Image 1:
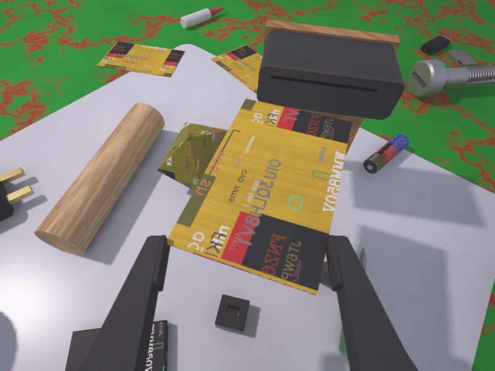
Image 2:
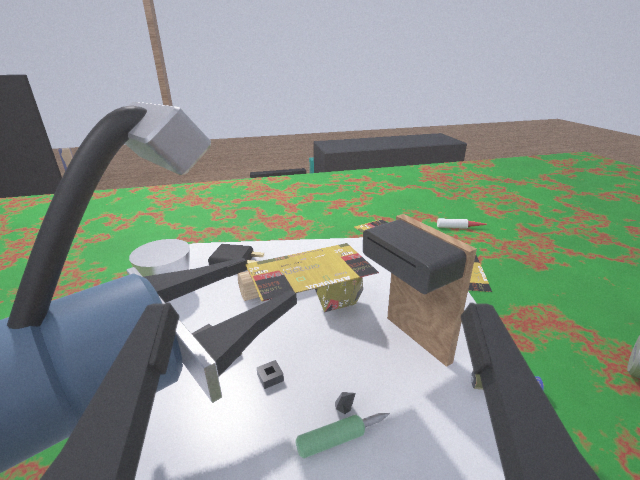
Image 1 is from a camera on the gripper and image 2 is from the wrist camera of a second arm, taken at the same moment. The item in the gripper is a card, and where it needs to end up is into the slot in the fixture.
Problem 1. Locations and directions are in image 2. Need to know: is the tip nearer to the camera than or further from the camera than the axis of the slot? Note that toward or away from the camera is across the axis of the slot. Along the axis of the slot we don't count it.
further
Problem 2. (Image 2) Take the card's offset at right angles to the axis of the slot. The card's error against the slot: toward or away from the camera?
Away
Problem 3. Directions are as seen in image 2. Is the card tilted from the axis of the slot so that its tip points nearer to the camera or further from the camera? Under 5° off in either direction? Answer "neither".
nearer
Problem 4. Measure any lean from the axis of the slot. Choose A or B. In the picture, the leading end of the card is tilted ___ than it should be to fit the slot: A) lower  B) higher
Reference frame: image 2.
A
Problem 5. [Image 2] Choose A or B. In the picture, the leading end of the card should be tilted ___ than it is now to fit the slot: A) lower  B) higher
B
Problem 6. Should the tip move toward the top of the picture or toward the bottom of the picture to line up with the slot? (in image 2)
down
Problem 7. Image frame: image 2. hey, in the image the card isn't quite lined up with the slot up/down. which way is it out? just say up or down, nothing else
up
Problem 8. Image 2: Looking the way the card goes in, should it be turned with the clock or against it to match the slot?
With it
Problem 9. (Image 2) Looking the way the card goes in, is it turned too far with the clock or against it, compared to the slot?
Against it
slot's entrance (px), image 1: (323, 83)
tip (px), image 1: (297, 110)
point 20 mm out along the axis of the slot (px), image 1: (323, 108)
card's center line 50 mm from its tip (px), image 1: (268, 186)
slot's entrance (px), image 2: (389, 251)
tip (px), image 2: (362, 256)
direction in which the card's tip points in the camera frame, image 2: [0.93, -0.19, 0.31]
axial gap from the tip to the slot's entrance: 17 mm
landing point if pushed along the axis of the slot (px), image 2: (379, 250)
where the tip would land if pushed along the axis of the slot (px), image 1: (298, 89)
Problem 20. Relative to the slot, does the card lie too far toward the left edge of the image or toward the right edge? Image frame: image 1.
It lies too far toward the left edge.
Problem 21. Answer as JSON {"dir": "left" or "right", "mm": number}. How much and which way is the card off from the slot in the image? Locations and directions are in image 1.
{"dir": "left", "mm": 13}
